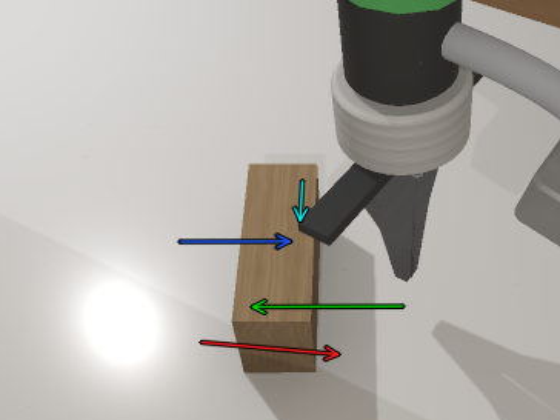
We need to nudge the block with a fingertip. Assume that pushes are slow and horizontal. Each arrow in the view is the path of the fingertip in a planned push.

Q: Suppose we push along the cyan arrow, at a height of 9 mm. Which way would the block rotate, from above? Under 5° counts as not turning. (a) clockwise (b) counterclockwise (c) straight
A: c
